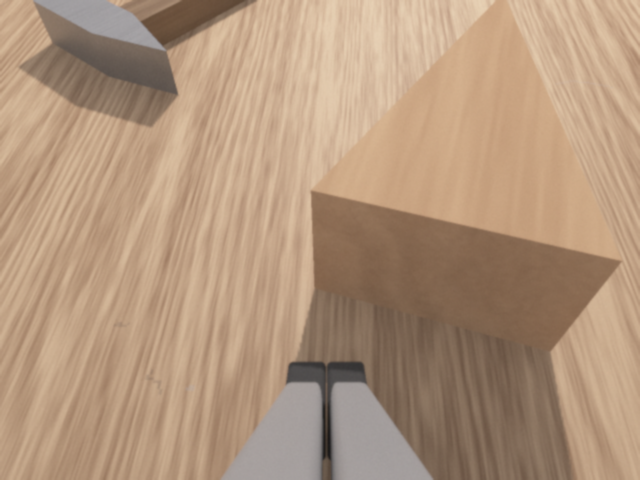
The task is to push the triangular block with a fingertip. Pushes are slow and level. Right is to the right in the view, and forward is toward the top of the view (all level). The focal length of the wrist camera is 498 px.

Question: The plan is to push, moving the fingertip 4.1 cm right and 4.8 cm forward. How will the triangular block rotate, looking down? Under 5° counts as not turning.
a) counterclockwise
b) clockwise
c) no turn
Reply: a
